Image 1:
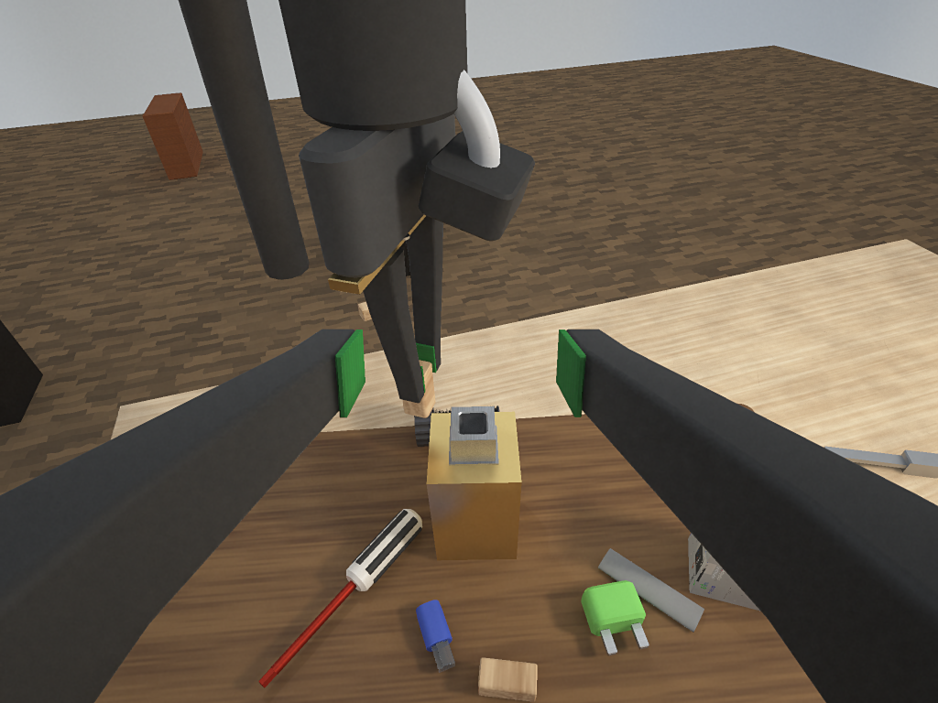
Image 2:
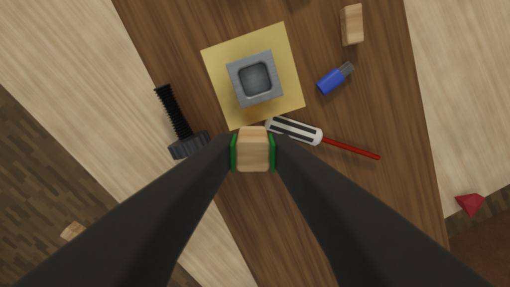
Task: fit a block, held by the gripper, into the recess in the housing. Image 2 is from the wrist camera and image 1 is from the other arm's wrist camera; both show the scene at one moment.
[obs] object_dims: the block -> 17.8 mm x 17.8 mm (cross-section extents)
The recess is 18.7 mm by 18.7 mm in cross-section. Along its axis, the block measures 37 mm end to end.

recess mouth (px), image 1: (472, 422)
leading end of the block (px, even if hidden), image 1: (420, 407)
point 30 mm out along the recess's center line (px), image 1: (471, 390)
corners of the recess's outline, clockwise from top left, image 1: (458, 412), (486, 411), (487, 433), (458, 433)
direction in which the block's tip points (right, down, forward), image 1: [0.03, 0.76, 0.65]
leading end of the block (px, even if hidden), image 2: (252, 138)
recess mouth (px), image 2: (255, 80)
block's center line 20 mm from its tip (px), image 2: (252, 147)
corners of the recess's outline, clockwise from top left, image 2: (236, 70), (264, 60), (273, 89), (246, 98)
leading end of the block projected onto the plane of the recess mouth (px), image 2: (252, 138)
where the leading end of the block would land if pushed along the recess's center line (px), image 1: (420, 408)

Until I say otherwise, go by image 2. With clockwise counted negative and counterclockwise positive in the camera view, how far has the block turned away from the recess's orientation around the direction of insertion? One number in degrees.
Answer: -18°

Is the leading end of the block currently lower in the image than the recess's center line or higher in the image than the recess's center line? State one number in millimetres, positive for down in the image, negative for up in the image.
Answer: +38.5

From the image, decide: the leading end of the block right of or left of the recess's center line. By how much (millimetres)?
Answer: 1.7 mm left
